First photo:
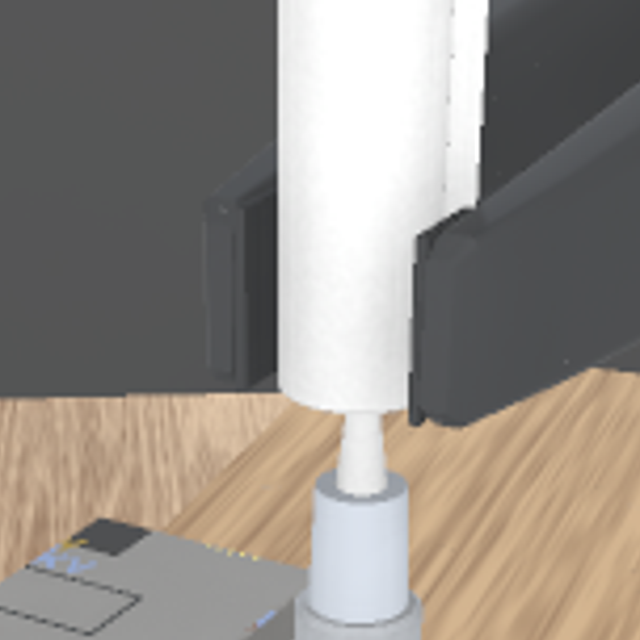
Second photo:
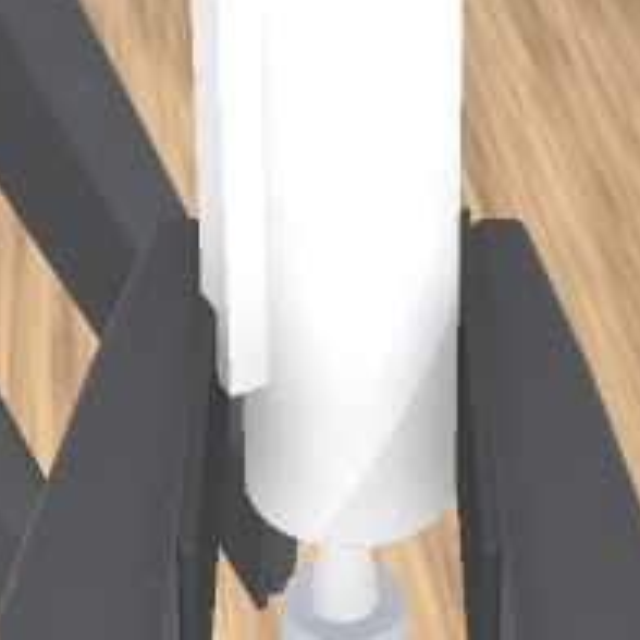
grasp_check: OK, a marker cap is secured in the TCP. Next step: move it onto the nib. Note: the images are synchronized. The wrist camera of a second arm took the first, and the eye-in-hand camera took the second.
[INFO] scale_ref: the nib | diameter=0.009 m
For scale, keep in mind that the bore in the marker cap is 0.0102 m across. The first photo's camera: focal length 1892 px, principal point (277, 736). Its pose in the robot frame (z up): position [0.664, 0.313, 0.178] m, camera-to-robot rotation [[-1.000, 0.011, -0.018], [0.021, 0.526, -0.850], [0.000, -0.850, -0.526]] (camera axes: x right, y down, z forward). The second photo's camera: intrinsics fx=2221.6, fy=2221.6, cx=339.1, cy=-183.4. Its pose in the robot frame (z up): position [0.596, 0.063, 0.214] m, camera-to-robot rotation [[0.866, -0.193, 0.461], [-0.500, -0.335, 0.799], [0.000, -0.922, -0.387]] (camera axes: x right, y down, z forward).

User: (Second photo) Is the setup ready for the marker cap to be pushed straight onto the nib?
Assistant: Yes. It's lined up and straight, so guide it straight on.
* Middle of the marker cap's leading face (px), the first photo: (357, 384)
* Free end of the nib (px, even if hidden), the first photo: (363, 402)
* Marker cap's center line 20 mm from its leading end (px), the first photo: (363, 145)
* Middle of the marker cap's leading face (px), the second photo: (350, 480)
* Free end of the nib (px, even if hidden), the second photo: (344, 505)
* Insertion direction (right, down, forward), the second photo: [0.00, 0.92, 0.39]
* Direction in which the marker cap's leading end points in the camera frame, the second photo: [0.01, 0.93, 0.37]
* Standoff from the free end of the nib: 1.7 mm
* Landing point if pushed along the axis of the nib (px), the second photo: (350, 501)
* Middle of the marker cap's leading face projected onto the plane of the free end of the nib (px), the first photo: (357, 403)
